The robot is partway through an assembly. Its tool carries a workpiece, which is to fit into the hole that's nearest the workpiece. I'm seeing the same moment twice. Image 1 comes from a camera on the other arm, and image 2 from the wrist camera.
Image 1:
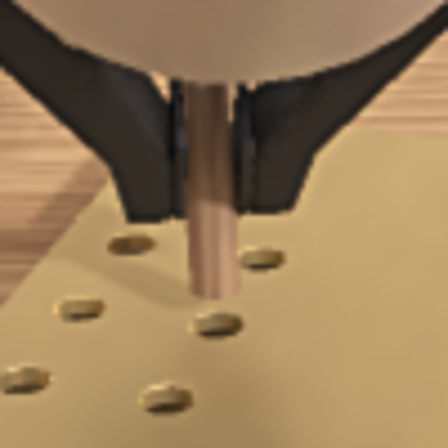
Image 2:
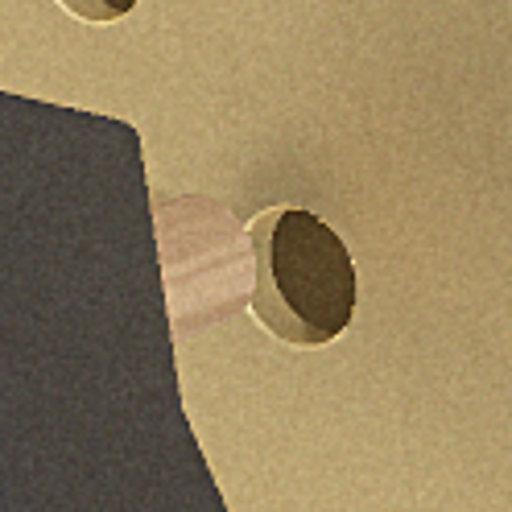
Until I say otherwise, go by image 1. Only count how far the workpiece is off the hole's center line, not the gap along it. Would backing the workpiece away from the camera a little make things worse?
Yes
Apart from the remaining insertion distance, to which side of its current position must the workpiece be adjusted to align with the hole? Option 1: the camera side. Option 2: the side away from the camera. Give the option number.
1
